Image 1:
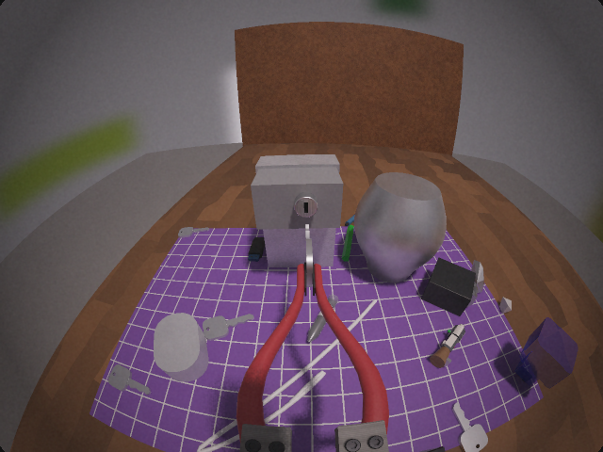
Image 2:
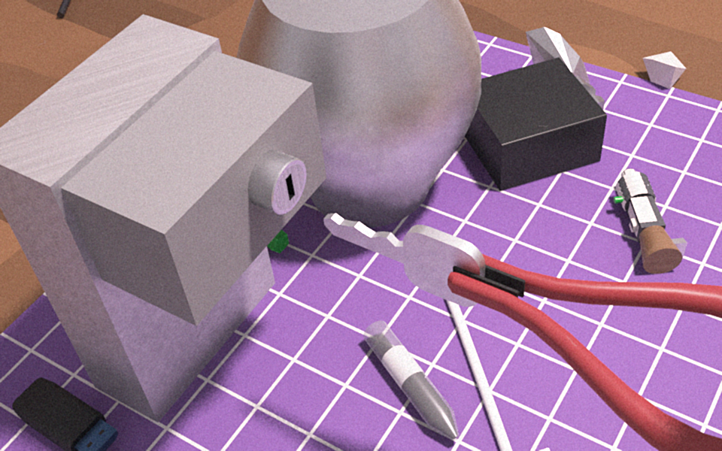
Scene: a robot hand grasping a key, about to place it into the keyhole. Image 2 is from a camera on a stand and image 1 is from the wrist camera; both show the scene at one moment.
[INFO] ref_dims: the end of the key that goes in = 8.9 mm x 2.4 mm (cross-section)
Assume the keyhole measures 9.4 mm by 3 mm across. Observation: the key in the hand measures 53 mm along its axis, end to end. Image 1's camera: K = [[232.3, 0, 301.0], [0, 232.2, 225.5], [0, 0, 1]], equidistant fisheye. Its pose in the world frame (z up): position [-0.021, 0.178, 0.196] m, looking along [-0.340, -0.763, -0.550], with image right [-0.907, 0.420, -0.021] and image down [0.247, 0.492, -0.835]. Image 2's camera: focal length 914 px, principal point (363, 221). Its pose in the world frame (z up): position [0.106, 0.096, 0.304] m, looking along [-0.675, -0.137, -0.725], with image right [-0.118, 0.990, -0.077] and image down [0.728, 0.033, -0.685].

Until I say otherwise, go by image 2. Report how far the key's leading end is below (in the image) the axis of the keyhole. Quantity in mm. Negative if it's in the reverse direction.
5.1
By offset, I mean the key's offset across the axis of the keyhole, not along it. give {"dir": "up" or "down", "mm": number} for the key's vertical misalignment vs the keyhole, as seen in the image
{"dir": "down", "mm": 5.1}
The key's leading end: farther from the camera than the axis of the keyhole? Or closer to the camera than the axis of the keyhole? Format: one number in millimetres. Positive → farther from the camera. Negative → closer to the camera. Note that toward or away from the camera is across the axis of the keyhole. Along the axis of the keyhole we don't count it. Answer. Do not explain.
7.5
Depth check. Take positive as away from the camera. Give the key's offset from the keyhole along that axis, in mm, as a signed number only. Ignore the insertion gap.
+7.5
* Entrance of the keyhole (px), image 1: (306, 207)
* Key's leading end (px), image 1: (307, 225)
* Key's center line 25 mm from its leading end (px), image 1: (308, 246)
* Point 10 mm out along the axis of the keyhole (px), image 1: (306, 214)
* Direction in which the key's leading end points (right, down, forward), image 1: [-0.01, -0.55, 0.83]
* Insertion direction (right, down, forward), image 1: [0.00, -0.55, 0.83]
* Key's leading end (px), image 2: (326, 219)
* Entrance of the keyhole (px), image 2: (290, 187)
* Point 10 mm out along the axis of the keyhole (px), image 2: (317, 197)
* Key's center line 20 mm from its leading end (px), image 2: (381, 241)
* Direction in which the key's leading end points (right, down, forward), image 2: [-0.85, -0.34, 0.40]
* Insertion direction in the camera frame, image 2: [-0.85, -0.33, 0.41]
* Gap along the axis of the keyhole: 11.8 mm
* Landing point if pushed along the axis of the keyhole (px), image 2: (294, 206)
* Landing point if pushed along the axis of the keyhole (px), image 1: (306, 217)
